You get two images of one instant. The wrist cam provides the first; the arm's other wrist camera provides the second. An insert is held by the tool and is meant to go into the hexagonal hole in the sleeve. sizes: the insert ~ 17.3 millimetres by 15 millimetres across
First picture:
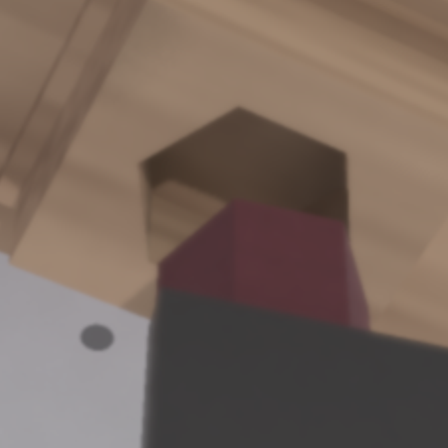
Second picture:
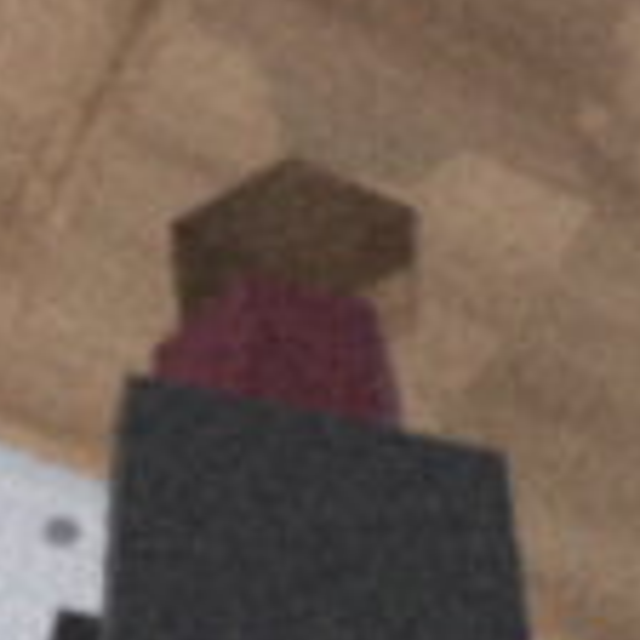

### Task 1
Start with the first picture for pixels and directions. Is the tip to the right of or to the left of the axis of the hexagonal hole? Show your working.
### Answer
Tip at (264, 285), hexagonal hole at (245, 208)
Gap along the axis ≈ 11.3 mm
Pushed straight in, it lands at (263, 205)
Its miss has a component of 17.7 px to the right
Scale that way ≈ 11.99 px/mm
Offset = 17.7 / 11.99 = 1.5 mm
So: Right

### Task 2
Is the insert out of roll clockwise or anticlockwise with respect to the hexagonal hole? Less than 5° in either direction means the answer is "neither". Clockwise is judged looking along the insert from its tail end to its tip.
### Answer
Anticlockwise
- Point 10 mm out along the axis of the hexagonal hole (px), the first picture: (245, 279)
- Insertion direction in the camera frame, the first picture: [0.00, -0.64, 0.77]
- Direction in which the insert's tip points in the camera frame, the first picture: [0.00, -0.64, 0.77]
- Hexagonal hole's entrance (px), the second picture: (297, 276)
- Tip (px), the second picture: (278, 376)
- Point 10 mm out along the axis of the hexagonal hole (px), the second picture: (300, 360)
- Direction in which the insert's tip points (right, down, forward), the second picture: [0.00, -0.64, 0.77]
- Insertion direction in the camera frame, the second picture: [0.00, -0.64, 0.77]
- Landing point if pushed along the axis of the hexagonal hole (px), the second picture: (275, 280)

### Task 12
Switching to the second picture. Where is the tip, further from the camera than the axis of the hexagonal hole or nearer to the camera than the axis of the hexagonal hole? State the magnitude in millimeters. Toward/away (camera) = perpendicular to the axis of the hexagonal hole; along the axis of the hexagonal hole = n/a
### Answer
0.3 mm further

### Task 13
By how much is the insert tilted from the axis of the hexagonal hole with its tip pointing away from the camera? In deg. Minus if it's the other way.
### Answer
0
